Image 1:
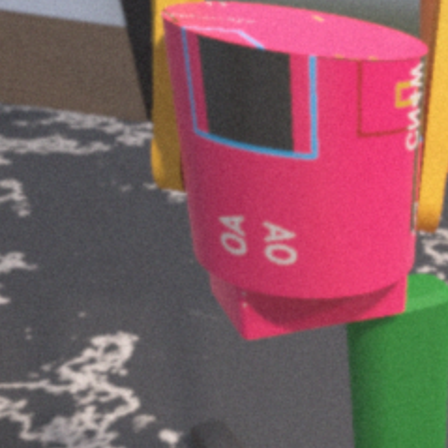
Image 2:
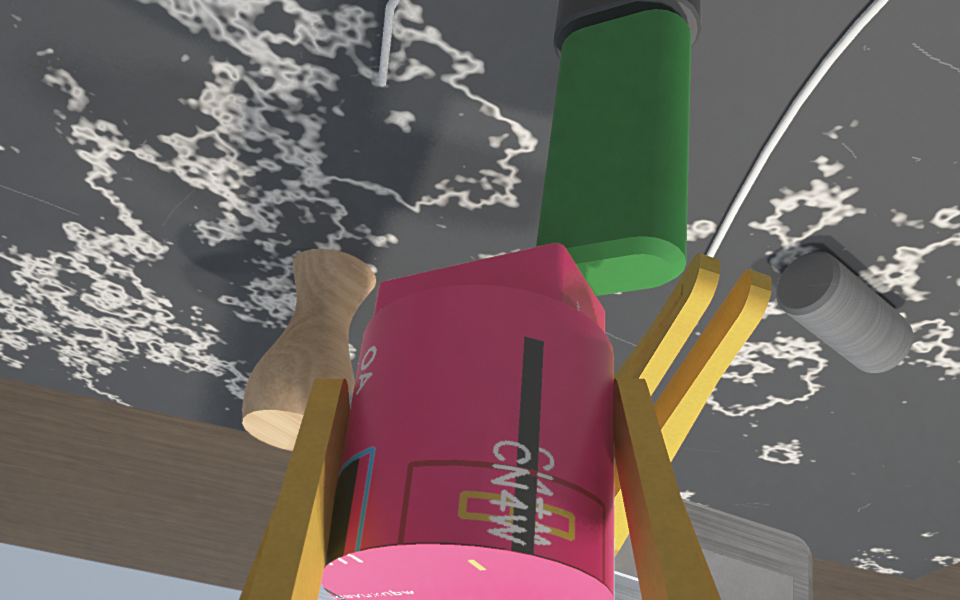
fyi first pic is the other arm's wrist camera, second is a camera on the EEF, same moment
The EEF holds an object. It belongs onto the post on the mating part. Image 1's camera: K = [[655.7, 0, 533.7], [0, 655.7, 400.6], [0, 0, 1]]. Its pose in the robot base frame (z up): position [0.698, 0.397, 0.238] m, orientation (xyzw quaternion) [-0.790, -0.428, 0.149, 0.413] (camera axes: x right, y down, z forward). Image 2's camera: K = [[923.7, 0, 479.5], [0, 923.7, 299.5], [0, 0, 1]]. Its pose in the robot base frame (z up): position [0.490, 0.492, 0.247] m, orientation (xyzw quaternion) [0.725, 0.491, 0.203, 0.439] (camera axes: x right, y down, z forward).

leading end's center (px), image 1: x=310, y=301
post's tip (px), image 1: x=399, y=288
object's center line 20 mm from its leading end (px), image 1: x=307, y=195
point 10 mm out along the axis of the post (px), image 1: x=399, y=242
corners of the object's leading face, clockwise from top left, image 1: x=209, y=289, x=363, y=268, x=407, y=312, x=244, y=342
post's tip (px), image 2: x=606, y=277
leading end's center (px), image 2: x=492, y=297
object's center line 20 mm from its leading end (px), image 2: x=482, y=415
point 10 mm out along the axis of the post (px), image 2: x=602, y=336
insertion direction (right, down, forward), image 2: [0.14, -0.84, 0.53]
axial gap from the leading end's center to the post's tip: 1.1 mm
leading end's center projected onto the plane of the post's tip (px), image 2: x=493, y=291
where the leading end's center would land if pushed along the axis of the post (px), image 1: x=311, y=306
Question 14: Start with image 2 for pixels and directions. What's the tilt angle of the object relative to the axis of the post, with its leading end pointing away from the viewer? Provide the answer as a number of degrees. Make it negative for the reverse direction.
1.8
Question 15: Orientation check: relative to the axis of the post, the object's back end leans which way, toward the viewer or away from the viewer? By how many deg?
toward, 1.8°
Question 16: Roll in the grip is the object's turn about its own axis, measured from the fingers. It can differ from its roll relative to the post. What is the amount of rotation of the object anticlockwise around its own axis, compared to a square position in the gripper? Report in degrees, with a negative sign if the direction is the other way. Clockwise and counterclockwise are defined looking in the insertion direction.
25.6
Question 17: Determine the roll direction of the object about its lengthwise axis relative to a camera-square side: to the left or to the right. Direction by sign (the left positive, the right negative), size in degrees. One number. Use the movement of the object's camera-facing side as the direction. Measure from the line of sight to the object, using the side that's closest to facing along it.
27.8
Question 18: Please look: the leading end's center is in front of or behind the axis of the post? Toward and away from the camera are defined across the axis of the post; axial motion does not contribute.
behind
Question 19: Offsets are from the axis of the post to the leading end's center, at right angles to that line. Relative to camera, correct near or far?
Near
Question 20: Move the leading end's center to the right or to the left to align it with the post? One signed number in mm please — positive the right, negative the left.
16.4
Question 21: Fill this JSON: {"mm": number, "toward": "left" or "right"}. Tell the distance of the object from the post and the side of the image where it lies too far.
{"mm": 16.4, "toward": "left"}
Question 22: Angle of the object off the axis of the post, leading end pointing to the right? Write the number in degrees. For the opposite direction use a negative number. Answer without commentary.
-3.3
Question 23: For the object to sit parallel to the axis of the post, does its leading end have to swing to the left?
no
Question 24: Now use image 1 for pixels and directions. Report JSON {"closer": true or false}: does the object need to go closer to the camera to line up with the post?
{"closer": false}
